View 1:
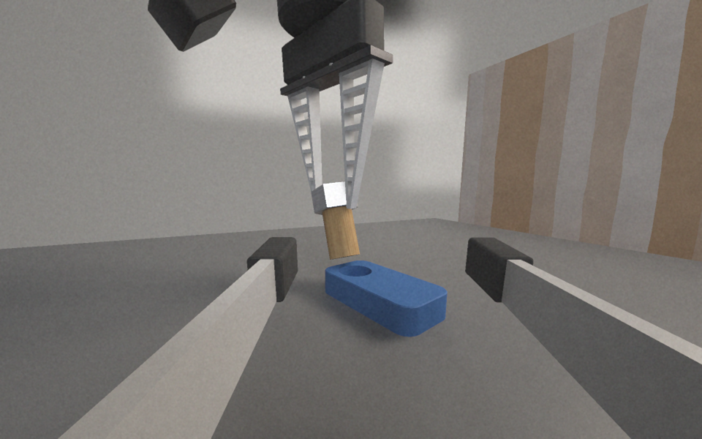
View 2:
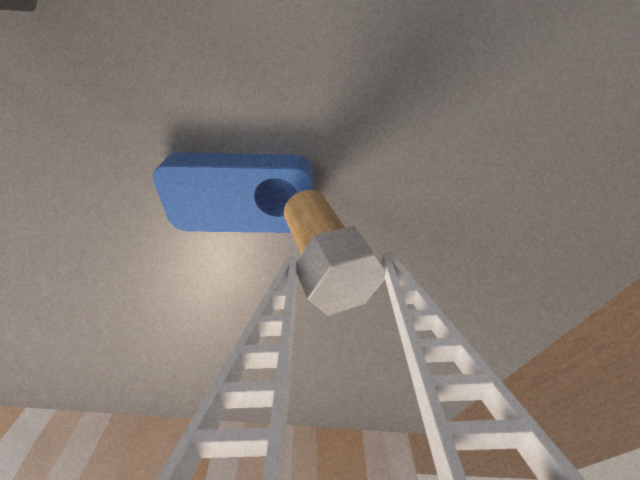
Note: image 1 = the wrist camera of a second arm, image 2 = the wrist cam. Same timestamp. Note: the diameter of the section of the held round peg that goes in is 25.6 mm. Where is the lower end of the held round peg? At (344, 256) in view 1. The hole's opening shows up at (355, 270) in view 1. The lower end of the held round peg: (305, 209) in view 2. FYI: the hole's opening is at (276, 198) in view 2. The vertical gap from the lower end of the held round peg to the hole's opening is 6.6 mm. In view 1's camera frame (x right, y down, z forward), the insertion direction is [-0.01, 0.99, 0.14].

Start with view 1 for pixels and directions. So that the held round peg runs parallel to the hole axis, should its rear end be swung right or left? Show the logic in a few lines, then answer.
Tip at (344, 256)
50 mm back along its center line: (334, 199)
If it were straight, that would be at (345, 197)
The difference has a component of 11.5 px left
At about 1.19 px/mm, that's 11.5 / 1.19 = 9.7 mm
Its rear end leans asin(9.7 / 50) = 11° that way, so its tip points right
=> right
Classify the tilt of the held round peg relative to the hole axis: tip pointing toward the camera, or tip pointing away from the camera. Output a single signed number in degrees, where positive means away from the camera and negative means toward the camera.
-17
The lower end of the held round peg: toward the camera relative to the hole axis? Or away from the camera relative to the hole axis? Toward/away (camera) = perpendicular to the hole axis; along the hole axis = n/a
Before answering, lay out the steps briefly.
View 1: tip at (344, 256), hole at (355, 270)
View 2: tip at (305, 209), hole at (276, 198)
Let g be the gap along the axis, d the offset away from view 1's camera, and s the offset to the right in view 1
s ≈ -8.6 mm
In view 1 it looks 11.0 mm out along the axis: 0.95 g + 0.32 d + 0.01 s = 11.0
In view 2 it looks 17.2 mm across the axis (right is positive): 0.89 d - 0.45 s = 17.2
Solving: g = 6.6 mm, d = 15.0 mm
=> away
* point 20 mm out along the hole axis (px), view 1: (355, 245)
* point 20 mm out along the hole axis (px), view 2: (272, 218)
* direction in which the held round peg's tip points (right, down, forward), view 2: [-0.35, -0.63, 0.69]
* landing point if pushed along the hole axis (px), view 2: (305, 203)
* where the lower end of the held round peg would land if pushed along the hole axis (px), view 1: (344, 264)
